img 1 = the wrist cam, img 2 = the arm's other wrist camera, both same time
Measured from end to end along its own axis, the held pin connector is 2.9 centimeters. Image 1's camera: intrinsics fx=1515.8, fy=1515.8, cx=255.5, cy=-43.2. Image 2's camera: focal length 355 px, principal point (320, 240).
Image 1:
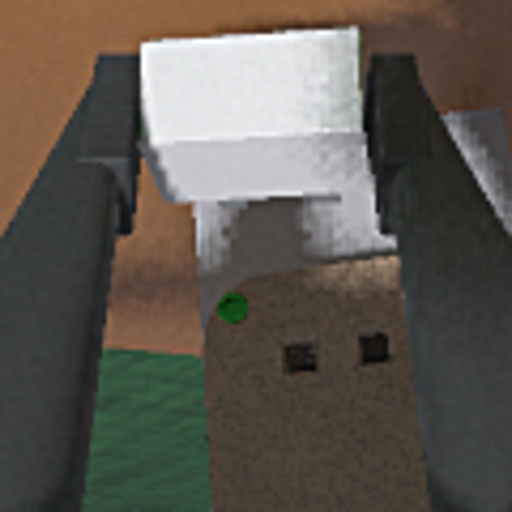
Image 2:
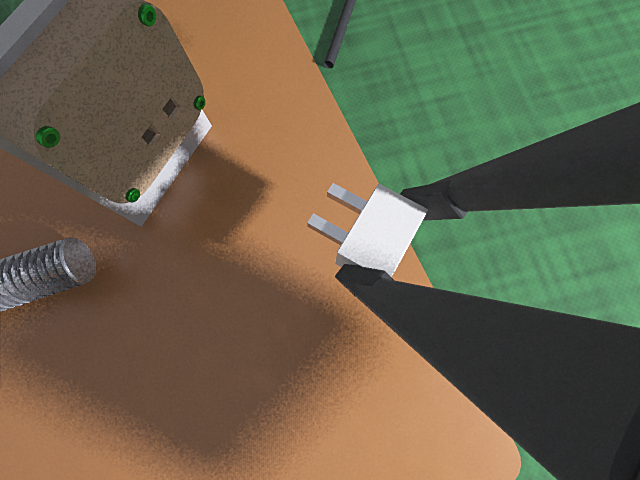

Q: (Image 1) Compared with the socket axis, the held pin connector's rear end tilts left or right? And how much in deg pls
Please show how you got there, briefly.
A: Tip at (280, 192)
20 mm back along its center line: (260, 121)
If it were straight, that would be at (255, 126)
The difference has a component of 6.0 px right
At about 8.57 px/mm, that's 6.0 / 8.57 = 0.7 mm
Its rear end leans asin(0.7 / 20) = 2° that way, so its tip points left
Final answer: Right, 2°
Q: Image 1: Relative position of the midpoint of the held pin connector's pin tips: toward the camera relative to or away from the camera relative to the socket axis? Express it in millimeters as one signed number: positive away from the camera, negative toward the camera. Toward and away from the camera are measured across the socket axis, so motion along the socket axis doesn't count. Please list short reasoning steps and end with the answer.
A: Image 1: tip at (280, 192), socket at (336, 351)
Image 2: tip at (320, 204), socket at (160, 122)
Let g be the gap along the axis, d the offset away from image 1's camera, and s the offset to the right in image 1
s ≈ 0.6 mm
In image 1 it looks 20.9 mm out along the axis: 0.31 g + 0.95 d = 20.9
In image 2 it looks 49.3 mm out along the axis: 0.78 g + 0.62 d - 0.03 s = 49.3
Solving: g = 61.8 mm, d = 1.8 mm
Final answer: 1.8
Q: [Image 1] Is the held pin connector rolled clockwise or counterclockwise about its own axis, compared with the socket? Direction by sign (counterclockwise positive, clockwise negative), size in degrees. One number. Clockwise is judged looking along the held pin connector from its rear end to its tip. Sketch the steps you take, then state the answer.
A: Across its tip, its midline runs from (220, 195) to (341, 188)
Matched to the socket, that would run from (220, 199) to (341, 184)
So it's rolled about 4° clockwise
Final answer: -4
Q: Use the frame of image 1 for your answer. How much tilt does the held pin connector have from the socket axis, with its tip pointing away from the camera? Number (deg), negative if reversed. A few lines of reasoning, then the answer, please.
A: If it were straight, the held pin connector would be seen about 24° from end-on
It's seen about 25° from end-on
Its rear end leans 25 - 24 = 1° away from the camera, so its tip points toward the camera
Final answer: -1
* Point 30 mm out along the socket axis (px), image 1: (313, 290)
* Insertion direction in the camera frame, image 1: [0.16, 0.52, 0.84]
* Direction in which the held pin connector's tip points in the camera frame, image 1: [0.13, 0.54, 0.83]
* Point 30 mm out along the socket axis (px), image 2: (234, 159)
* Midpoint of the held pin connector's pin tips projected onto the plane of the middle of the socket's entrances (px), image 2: (164, 126)
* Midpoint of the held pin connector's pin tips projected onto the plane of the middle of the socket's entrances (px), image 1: (335, 338)
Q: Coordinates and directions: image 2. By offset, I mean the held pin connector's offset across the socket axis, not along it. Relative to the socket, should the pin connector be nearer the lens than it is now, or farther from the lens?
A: Nearer
